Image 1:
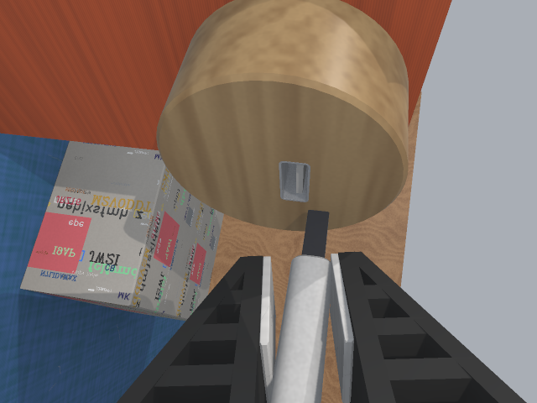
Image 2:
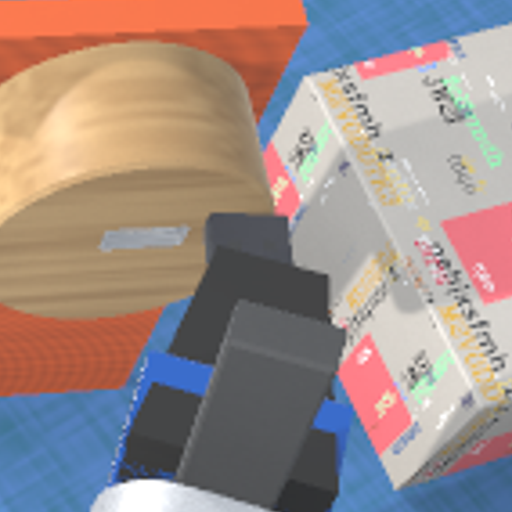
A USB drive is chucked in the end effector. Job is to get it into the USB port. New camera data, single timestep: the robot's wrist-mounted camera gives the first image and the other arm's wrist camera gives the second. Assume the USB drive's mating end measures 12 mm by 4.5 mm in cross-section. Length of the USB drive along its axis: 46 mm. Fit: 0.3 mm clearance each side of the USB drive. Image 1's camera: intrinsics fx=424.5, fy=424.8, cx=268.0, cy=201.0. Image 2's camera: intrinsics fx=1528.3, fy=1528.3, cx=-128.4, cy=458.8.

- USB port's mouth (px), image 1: (294, 182)
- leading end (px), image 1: (317, 226)
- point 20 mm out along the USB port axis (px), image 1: (278, 278)
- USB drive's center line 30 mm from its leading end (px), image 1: (300, 362)
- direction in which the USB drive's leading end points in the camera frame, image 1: [0.17, -0.78, 0.60]
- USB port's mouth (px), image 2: (143, 238)
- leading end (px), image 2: (244, 220)
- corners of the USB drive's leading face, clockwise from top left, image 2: (209, 211), (288, 213), (279, 229), (202, 227)
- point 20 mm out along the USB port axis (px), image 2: (166, 353)
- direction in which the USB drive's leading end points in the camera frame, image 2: [0.00, -0.92, 0.39]
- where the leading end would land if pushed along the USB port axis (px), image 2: (243, 214)
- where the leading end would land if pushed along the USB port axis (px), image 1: (318, 221)

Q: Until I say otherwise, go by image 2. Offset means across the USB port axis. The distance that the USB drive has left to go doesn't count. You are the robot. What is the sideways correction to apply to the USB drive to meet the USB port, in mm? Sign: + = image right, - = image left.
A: -15 mm

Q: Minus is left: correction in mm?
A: -15 mm

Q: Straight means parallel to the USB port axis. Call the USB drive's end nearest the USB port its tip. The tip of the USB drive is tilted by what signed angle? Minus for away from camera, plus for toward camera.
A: -2°

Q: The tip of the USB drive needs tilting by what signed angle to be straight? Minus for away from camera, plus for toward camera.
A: +2°

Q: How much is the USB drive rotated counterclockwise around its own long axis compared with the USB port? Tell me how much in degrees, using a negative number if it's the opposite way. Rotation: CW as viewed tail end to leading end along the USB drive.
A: 1

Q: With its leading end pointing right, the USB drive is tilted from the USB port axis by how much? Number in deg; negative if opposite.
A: 6

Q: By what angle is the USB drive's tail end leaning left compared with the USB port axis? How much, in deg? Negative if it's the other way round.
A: 6
